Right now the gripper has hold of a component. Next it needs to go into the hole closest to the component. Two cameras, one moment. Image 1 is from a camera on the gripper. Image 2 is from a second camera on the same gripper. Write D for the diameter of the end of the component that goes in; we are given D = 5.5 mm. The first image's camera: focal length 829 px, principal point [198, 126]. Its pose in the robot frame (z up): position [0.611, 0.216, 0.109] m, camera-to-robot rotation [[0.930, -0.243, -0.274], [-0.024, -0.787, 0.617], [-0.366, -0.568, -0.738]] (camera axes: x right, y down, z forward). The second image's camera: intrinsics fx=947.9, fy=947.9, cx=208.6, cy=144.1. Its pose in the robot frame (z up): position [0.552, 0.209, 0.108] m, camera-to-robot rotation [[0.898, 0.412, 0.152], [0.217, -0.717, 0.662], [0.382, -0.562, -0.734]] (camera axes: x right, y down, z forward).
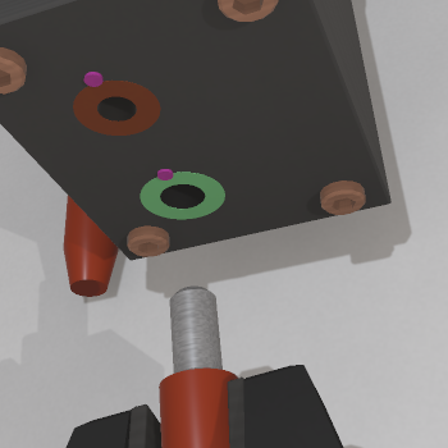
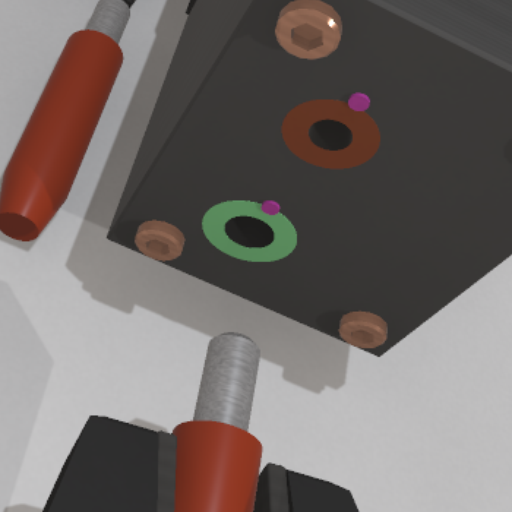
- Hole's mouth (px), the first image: [182, 196]
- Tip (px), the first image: [192, 293]
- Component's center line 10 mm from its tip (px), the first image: [198, 375]
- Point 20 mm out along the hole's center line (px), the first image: [184, 341]
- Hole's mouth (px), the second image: [249, 232]
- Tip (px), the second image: [235, 341]
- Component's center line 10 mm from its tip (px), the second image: [219, 431]
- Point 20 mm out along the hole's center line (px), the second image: [211, 386]
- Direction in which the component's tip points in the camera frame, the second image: [0.18, -0.74, 0.64]
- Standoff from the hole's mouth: 14 mm
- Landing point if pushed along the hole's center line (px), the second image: [260, 234]
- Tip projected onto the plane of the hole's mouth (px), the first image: [190, 192]

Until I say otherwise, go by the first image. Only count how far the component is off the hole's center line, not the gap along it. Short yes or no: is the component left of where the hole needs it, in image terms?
No

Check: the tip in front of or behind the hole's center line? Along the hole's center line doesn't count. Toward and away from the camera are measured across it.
In front

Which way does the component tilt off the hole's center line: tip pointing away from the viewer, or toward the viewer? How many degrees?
0 degrees

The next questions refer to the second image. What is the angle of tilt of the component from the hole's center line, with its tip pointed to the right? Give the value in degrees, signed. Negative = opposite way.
-2
